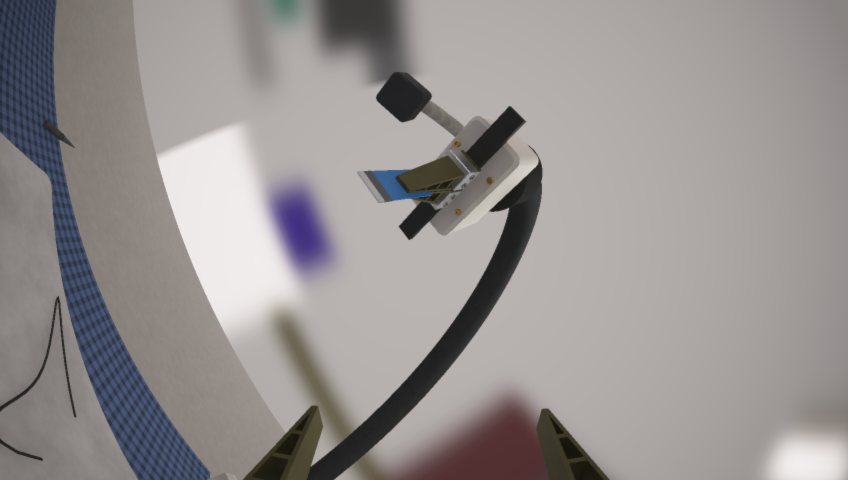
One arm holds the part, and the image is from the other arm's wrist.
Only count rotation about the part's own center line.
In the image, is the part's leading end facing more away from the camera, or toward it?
toward
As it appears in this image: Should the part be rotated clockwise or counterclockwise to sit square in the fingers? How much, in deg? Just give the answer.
0°
